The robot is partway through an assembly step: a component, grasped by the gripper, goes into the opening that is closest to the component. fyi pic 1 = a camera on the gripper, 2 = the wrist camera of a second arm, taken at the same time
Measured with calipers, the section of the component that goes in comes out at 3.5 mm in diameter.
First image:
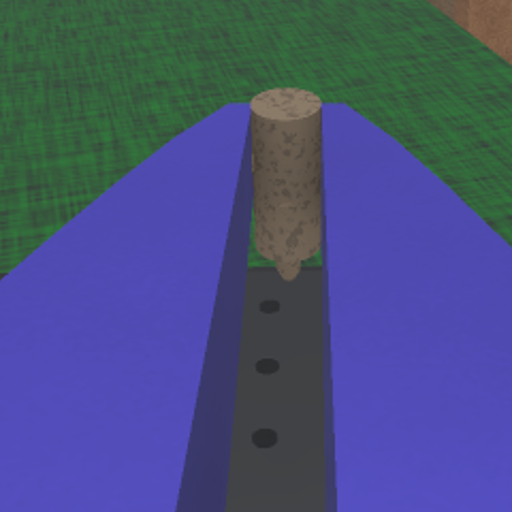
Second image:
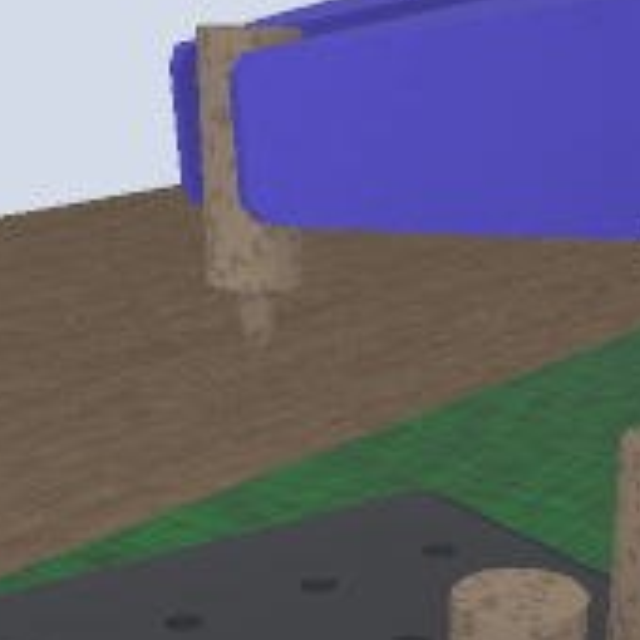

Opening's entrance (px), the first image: (264,437)
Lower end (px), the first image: (289,277)
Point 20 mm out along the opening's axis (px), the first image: (260,324)
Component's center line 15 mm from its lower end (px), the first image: (287,187)
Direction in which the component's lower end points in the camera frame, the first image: [0.01, 0.93, 0.36]
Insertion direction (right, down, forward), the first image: [0.02, 0.95, 0.32]
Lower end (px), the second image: (257,341)
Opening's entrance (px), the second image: (318,584)
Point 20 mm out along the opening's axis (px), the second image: (312,400)
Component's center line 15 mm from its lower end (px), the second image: (253,181)
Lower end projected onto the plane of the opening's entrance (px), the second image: (269,578)
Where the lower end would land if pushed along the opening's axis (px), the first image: (293,420)

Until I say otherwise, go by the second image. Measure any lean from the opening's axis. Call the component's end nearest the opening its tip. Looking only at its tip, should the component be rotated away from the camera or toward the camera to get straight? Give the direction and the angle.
Away from the camera, 1.6°

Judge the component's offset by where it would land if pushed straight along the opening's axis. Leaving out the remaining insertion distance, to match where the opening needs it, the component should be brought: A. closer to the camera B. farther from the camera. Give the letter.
A

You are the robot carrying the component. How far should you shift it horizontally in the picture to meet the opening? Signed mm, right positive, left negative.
+5.2 mm

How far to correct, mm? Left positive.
-5.2 mm

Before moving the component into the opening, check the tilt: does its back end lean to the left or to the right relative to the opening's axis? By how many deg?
1.7° right

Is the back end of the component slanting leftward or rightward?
It slants rightward.

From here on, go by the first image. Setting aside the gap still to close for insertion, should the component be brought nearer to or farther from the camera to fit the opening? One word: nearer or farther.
nearer

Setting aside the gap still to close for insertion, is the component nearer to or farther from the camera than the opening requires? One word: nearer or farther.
farther
